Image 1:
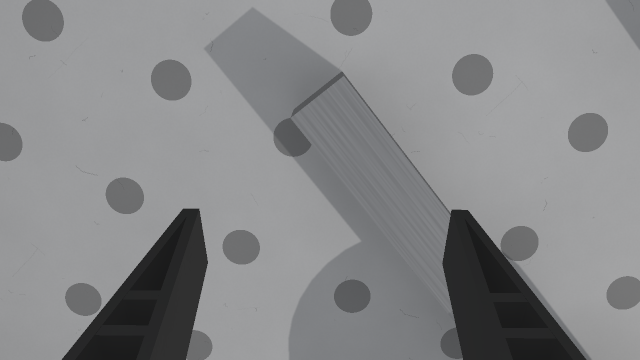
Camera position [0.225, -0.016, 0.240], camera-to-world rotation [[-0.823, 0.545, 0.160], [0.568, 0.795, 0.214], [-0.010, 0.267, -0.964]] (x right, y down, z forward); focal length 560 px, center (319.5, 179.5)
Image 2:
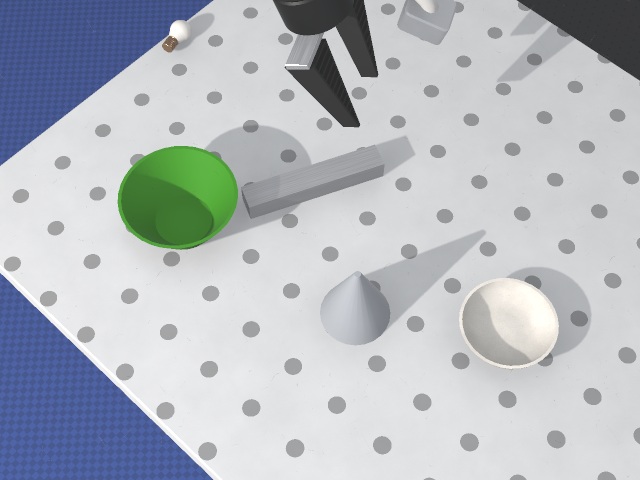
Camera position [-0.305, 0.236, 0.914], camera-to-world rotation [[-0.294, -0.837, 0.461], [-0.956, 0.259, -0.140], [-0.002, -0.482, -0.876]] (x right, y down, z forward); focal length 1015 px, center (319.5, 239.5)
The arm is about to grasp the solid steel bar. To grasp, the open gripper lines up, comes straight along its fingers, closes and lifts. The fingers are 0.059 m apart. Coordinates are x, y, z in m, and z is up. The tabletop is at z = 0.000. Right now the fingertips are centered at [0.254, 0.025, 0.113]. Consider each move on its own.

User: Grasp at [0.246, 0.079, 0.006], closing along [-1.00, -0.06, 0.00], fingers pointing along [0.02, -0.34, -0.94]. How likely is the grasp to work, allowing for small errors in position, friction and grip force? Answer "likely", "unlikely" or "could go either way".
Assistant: likely

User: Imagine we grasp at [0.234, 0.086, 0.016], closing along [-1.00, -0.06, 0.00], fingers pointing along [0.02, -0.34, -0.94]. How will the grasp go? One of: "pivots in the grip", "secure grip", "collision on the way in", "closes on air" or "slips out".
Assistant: secure grip

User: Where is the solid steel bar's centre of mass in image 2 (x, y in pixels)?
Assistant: [313, 181]

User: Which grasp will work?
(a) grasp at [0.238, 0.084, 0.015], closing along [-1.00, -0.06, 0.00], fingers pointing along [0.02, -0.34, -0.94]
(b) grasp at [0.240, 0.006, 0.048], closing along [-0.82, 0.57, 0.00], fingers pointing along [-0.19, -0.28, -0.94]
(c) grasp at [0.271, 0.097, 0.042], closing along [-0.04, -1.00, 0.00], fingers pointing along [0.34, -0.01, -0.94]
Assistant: (a)

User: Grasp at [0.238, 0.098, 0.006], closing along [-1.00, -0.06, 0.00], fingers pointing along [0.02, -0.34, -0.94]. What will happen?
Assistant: It's held firmly, and lifts cleanly.

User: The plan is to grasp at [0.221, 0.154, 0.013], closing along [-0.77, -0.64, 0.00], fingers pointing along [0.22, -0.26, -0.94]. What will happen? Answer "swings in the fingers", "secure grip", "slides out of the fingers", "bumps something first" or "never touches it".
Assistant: bumps something first

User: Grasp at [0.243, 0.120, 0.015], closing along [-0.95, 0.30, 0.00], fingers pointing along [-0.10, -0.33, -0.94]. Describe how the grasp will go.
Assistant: It swings in the fingers, since they grip too far from its center of mass.

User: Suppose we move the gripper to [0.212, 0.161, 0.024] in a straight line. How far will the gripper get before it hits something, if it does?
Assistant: About 0.144 m

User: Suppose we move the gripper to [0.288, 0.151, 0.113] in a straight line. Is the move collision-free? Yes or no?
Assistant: Yes
